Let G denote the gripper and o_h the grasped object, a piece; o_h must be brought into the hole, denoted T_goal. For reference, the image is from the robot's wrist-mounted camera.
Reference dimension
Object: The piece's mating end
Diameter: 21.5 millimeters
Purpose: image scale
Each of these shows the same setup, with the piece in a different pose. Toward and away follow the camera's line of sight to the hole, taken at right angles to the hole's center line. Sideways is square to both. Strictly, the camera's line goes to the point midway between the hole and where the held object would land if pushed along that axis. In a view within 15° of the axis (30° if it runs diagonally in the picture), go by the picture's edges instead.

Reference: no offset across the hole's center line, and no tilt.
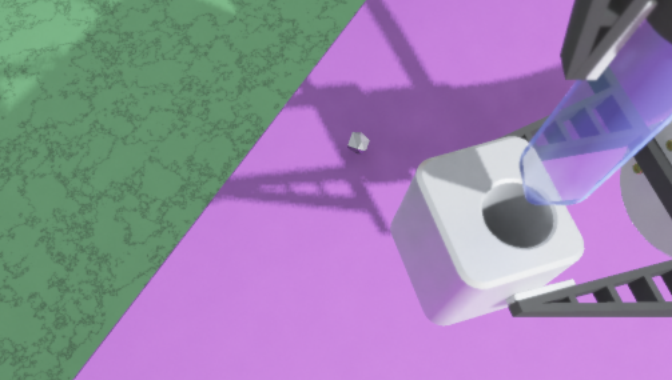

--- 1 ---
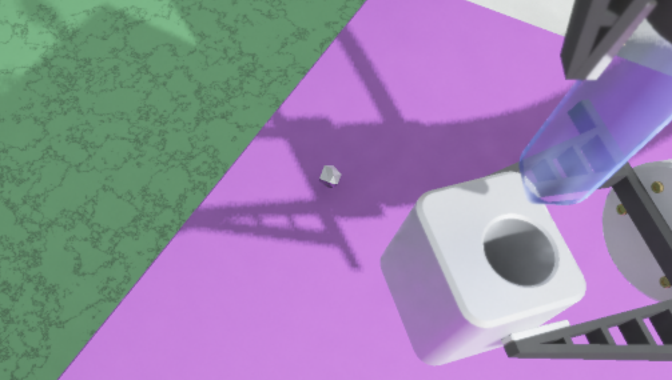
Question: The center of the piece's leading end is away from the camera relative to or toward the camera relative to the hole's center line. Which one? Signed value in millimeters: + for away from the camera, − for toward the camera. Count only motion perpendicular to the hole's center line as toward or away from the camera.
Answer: 8.2

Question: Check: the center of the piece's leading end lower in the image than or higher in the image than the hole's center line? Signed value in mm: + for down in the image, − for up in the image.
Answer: -8.7

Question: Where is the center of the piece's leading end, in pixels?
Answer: (533, 196)

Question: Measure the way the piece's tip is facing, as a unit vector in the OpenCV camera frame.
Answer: [0.02, 0.46, 0.89]

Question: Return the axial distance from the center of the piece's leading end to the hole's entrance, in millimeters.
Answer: 15.0 mm

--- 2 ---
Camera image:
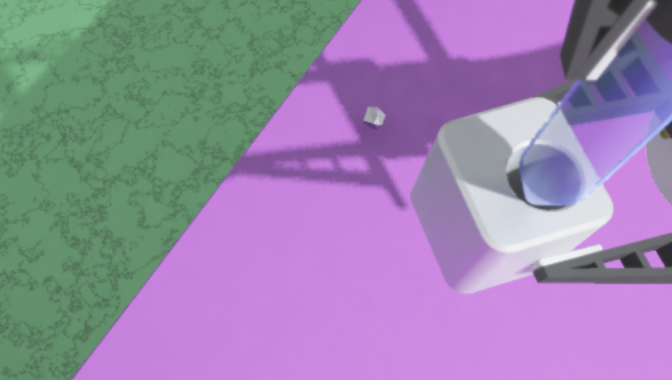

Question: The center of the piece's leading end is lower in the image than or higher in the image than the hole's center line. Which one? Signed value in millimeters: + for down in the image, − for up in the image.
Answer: 8.2

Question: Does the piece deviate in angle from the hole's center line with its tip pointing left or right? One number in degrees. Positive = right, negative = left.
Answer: -1

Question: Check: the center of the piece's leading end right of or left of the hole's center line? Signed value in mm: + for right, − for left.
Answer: -5.7

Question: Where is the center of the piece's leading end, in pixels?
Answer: (533, 196)

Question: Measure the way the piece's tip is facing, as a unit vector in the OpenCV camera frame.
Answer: [0.02, 0.46, 0.89]

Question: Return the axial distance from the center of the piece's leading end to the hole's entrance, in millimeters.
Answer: 2.5 mm

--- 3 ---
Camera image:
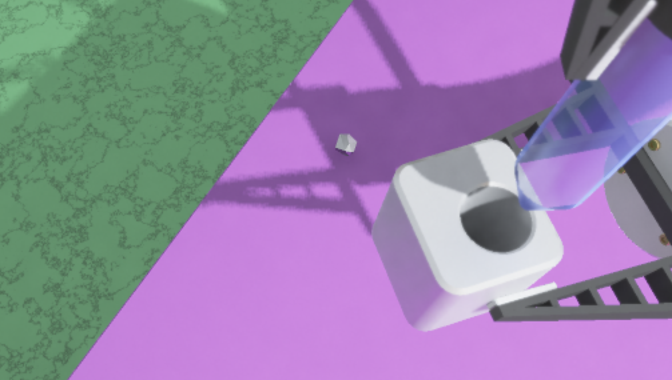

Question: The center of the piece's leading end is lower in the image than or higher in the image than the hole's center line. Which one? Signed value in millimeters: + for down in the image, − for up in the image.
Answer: 0.0

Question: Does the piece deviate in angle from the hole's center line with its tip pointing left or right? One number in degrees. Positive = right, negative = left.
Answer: -2

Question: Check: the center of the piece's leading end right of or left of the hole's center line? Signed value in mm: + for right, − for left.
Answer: 6.0

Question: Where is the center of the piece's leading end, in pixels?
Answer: (527, 202)

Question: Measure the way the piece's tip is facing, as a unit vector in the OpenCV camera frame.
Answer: [0.00, 0.49, 0.87]

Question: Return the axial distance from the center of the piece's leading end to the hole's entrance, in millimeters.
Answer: 12.2 mm

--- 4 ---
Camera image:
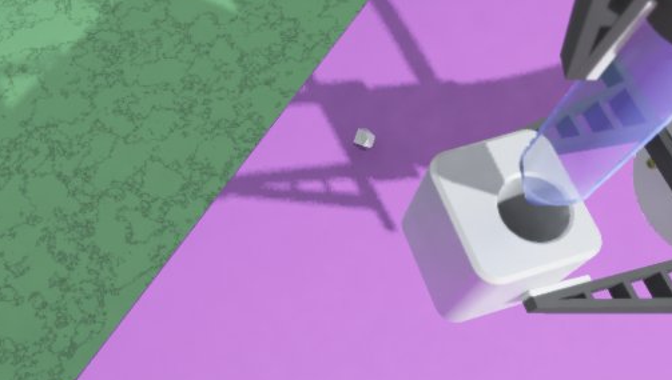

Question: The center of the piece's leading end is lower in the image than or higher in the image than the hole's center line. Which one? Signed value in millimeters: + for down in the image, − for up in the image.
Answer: 0.2

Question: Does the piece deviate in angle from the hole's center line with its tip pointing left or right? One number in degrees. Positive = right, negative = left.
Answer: 0

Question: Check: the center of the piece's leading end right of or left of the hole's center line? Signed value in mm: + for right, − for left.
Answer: -3.6

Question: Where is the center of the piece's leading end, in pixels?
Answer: (533, 196)

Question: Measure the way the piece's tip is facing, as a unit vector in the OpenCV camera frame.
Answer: [0.02, 0.46, 0.89]

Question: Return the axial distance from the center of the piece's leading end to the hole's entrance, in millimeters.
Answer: 9.7 mm

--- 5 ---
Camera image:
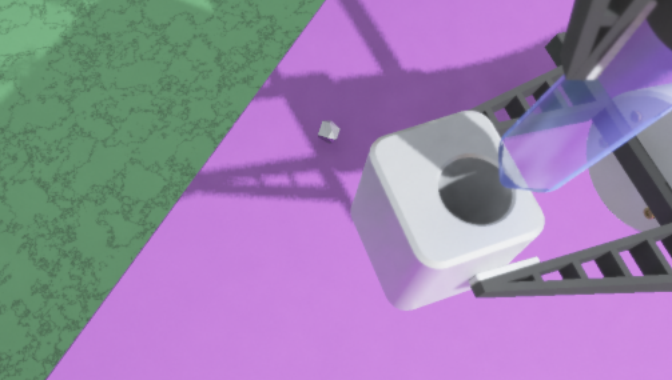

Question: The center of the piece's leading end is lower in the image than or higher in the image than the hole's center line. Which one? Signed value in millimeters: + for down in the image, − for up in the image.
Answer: -2.0

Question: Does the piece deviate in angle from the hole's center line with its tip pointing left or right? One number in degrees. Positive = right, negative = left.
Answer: -4

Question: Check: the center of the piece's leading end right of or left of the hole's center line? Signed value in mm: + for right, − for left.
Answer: 9.8

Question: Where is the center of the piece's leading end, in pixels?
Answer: (507, 180)

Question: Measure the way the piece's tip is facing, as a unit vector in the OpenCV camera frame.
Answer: [-0.05, 0.39, 0.92]

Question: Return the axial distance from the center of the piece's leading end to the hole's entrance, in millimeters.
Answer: 2.2 mm

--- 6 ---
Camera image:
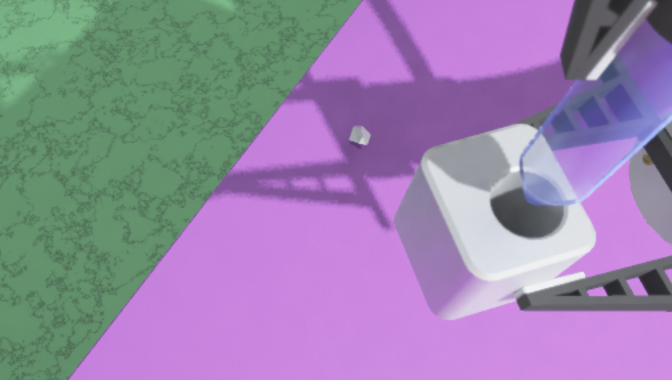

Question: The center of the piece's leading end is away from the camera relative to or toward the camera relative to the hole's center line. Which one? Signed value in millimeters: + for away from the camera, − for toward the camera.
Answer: 0.0

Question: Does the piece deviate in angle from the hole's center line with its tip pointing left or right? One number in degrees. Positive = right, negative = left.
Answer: 0

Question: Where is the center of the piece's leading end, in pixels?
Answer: (533, 196)

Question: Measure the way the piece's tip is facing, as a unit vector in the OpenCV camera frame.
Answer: [0.02, 0.46, 0.89]

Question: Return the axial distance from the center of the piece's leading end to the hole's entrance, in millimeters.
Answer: 5.2 mm

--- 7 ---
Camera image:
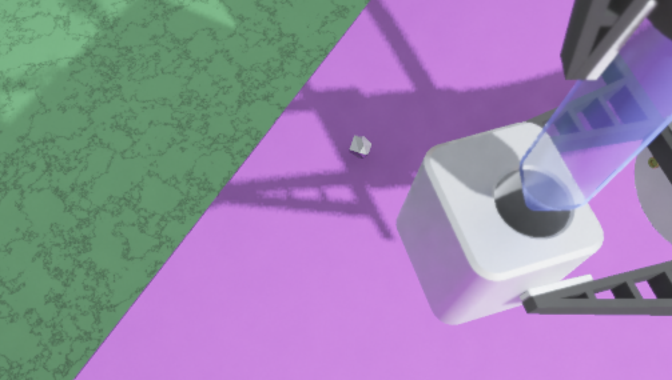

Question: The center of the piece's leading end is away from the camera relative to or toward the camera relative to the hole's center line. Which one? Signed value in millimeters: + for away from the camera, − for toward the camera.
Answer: -0.3

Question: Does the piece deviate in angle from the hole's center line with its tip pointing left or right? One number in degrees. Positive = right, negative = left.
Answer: 0

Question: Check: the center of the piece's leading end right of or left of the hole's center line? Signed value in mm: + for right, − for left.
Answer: 0.5

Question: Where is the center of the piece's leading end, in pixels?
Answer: (534, 202)

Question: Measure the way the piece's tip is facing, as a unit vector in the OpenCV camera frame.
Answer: [0.02, 0.48, 0.87]

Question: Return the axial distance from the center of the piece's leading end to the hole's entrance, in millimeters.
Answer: 0.2 mm
